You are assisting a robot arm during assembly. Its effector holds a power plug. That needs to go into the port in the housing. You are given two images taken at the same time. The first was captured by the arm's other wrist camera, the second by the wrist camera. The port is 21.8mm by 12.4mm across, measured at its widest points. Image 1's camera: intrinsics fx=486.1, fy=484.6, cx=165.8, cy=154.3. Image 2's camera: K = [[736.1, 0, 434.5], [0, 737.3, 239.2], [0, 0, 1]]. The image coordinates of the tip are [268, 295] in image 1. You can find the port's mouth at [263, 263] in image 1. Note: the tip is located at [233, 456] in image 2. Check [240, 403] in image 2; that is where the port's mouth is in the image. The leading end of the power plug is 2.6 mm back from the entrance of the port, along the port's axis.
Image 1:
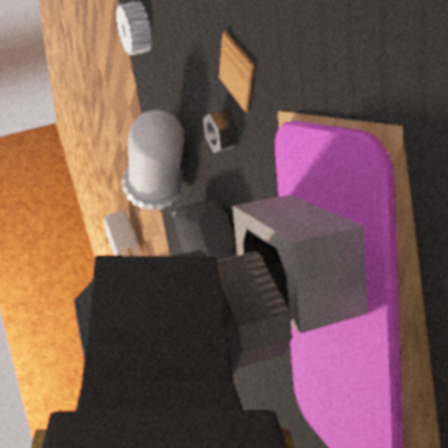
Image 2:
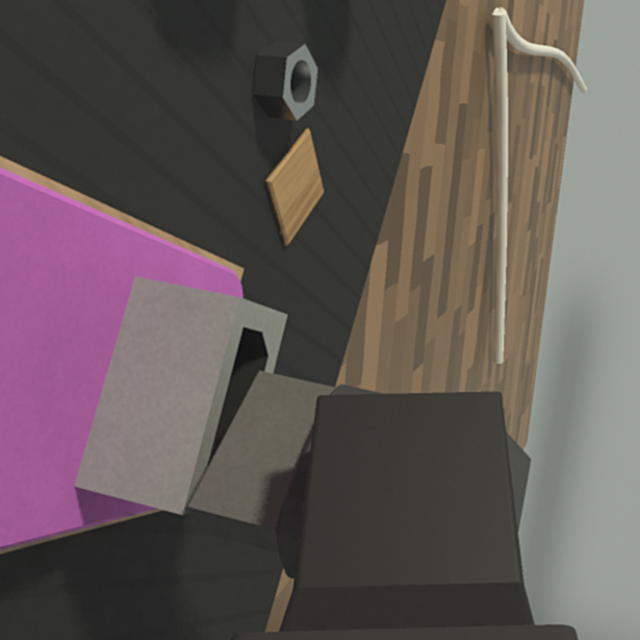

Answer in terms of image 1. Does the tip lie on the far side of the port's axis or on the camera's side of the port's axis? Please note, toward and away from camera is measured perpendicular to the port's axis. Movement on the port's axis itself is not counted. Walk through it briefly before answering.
Image 1: tip at [268, 295], port at [263, 263]
Image 2: tip at [233, 456], port at [240, 403]
Let g be the gap along the axis, d the offset away from image 1's camera, and s the offset downward in image 1
s ≈ 7.0 mm
In image 1 it looks 0.8 mm out along the axis: 0.92 g + 0.39 d - 0.01 s = 0.8
In image 2 it looks 7.2 mm across the axis (down is positive): -0.84 d + 0.54 s = 7.2
Solving: g = 2.7 mm, d = -4.1 mm
So: camera's side

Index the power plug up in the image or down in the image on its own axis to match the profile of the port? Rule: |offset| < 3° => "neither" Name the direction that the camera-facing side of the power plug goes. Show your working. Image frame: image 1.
Across its tip, its midline runs from [248, 255] to [291, 341]
Matched to the port, that would run from [247, 276] to [294, 318]
So it's rolled about 34° down in the image
So: up

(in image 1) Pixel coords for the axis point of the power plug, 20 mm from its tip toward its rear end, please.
[181, 318]

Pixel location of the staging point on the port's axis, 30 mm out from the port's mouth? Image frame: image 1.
[136, 293]

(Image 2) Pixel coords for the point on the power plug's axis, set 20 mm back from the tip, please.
[368, 489]

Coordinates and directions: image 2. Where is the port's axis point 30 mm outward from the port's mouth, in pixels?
[436, 448]

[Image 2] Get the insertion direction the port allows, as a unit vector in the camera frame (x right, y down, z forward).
[-0.97, -0.17, 0.18]

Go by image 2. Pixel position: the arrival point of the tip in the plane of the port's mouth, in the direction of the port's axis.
[216, 451]

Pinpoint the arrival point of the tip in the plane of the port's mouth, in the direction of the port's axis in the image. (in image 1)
[279, 292]

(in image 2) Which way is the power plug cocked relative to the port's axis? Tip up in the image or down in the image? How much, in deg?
0°
